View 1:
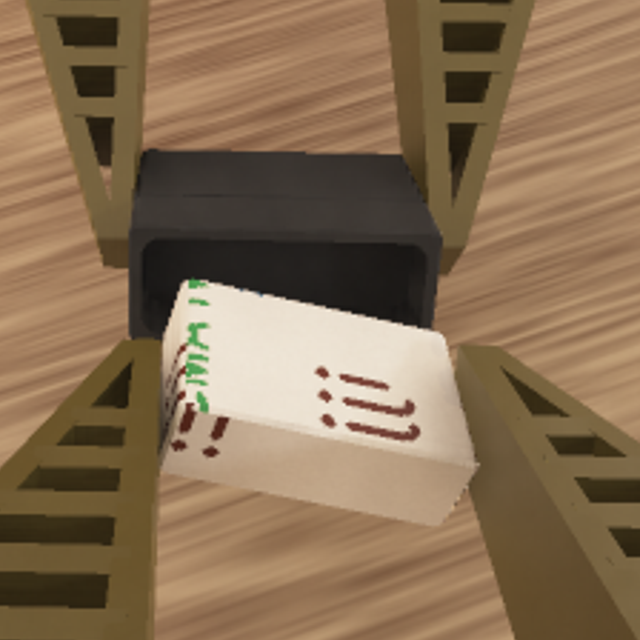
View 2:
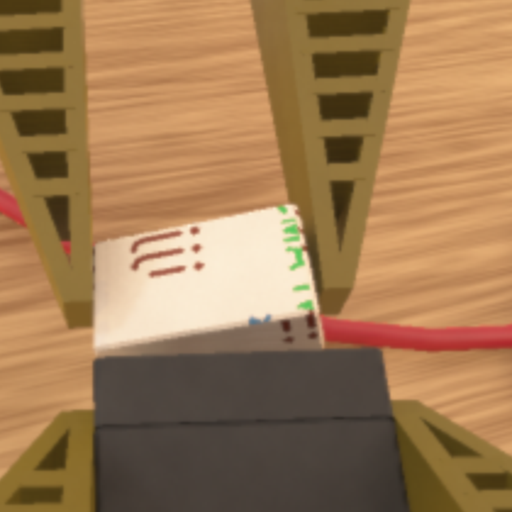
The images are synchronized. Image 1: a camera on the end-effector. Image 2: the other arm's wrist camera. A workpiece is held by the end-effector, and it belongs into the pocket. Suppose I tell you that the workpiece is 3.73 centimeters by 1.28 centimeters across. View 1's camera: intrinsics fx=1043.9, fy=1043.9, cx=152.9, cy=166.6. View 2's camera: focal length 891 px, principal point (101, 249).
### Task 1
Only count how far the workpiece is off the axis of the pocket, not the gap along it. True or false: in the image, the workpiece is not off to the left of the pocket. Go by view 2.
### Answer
False
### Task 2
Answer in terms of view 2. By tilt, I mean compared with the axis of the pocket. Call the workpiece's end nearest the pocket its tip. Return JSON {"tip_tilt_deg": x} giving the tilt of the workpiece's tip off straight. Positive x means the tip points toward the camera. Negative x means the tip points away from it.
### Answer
{"tip_tilt_deg": 12}
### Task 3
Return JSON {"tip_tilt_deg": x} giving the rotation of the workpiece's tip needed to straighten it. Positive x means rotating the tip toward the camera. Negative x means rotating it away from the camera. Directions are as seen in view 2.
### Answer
{"tip_tilt_deg": -12}
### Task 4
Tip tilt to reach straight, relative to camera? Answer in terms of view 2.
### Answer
12° away from the camera.
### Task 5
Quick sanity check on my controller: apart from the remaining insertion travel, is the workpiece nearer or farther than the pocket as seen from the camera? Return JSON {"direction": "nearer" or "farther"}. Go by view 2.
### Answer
{"direction": "farther"}
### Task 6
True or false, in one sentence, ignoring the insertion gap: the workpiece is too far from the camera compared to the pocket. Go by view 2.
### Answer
True, it is too far from the camera.
